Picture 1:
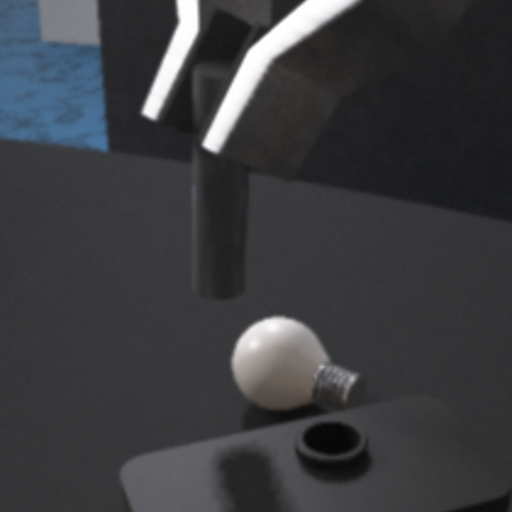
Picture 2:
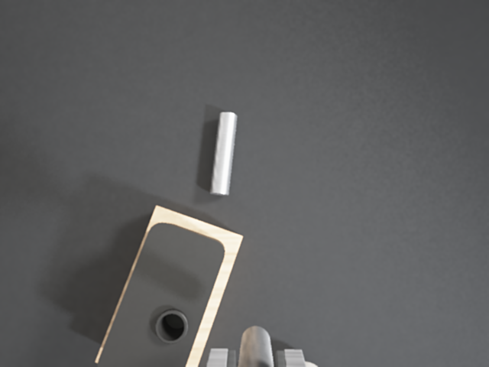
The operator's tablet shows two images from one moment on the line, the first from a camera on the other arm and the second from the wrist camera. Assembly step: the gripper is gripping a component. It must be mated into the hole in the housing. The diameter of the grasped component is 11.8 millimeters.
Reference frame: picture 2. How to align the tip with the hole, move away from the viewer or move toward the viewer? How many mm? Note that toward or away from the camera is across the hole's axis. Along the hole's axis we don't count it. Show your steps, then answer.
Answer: Picture 2: tip at [255, 341], hole at [171, 327]
Picture 1: tip at [219, 286], hole at [331, 438]
Let g be the gap along the axis, d the offset away from picture 2's camera, and s the offset to the right in picture 2
s ≈ 37.7 mm
In picture 2 it looks -11.2 mm out along the axis: 0.32 g + 0.89 d - 0.34 s = -11.2
In picture 1 it looks 33.5 mm out along the axis: 0.81 g + 0.33 d + 0.48 s = 33.5
Solving: g = 21.4 mm, d = -5.9 mm
=> away, 5.9 mm

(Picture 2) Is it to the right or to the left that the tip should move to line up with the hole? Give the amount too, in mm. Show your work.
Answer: Tip at [255, 341], hole at [171, 327]
Gap along the axis ≈ 21.3 mm
Pushed straight in, it lands at [251, 325]
Its miss has a component of 79.1 px to the right
Scale that way ≈ 2.1 px/mm
Offset = 79.1 / 2.1 = 37.7 mm
=> left, 37.7 mm
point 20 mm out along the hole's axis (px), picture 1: [333, 357]
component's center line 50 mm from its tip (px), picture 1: [223, 77]
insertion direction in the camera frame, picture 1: [0.00, 0.80, 0.61]
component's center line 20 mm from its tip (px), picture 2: [255, 360]
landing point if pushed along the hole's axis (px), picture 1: [222, 366]
